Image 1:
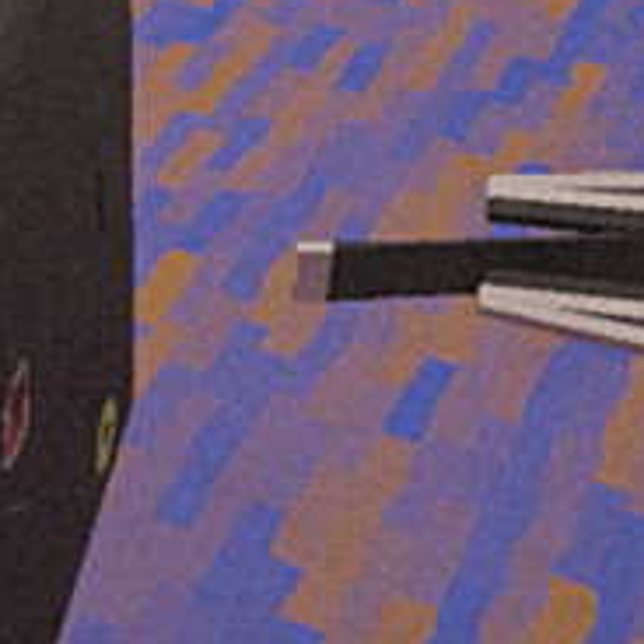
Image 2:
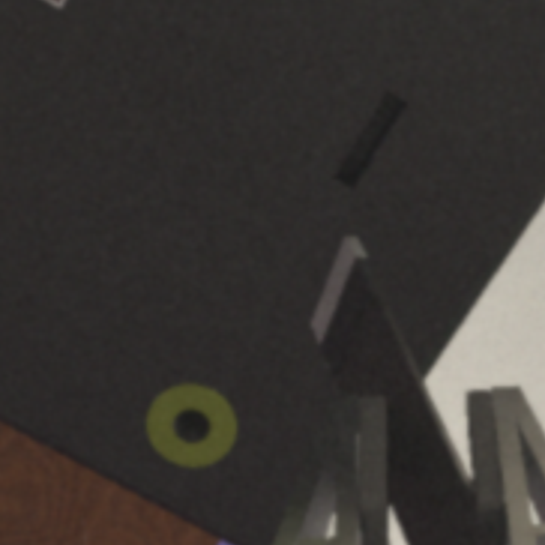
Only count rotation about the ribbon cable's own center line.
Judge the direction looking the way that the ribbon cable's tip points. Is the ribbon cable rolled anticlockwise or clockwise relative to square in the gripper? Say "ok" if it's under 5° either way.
clockwise
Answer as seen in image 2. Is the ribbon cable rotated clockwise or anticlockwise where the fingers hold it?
clockwise
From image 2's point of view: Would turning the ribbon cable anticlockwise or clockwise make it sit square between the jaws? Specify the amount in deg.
25° anticlockwise
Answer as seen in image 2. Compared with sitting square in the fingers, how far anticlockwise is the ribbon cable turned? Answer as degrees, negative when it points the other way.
-25
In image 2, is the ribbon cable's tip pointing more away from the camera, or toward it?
away
